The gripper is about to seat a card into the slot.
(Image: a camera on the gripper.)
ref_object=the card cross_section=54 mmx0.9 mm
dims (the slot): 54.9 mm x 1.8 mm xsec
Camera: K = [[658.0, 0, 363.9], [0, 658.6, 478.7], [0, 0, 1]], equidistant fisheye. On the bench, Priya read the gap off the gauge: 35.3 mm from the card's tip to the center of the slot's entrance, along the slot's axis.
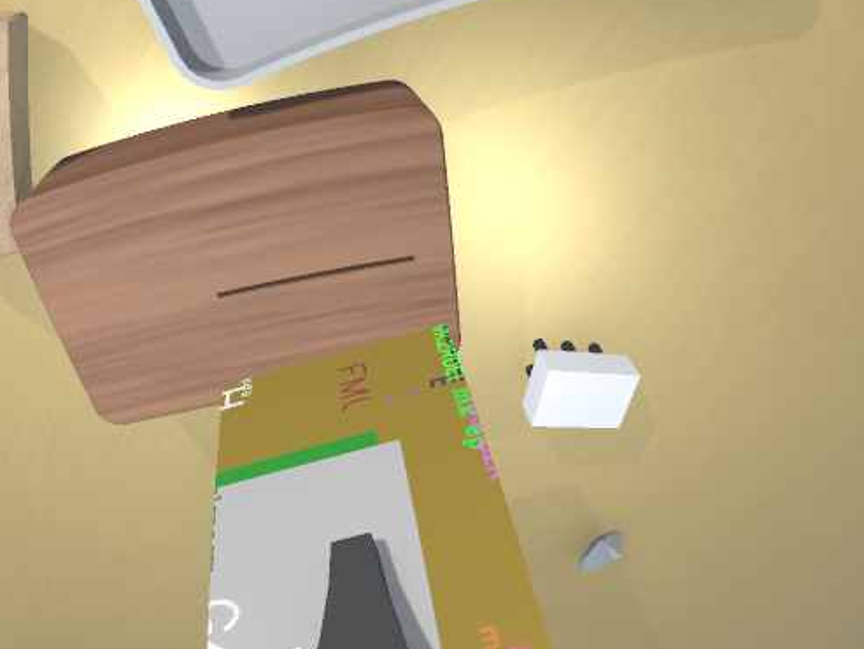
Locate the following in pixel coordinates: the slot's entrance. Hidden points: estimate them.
[314, 275]
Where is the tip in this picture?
[332, 355]
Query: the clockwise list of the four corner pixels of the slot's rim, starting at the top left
[218, 292], [412, 255], [412, 261], [220, 298]
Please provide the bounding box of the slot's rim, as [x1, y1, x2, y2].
[218, 255, 412, 298]
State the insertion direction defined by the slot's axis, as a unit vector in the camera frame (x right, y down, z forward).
[-0.10, -0.70, 0.70]
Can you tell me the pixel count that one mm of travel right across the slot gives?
3.7
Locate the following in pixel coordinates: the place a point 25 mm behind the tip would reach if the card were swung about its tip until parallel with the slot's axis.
[339, 425]
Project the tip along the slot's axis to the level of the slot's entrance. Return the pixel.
[324, 284]
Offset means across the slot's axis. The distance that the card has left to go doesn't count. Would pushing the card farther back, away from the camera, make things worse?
Yes
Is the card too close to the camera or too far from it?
Too far
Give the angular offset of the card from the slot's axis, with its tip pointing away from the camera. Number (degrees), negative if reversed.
-2
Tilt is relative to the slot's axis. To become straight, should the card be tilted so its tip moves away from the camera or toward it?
It should be tilted so its tip moves away from the camera.
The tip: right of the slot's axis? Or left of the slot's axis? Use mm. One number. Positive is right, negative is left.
2
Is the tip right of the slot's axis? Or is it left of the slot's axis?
right
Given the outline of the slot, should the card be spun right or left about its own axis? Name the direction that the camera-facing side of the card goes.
right
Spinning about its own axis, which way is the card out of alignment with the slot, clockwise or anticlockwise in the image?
It's out anticlockwise.
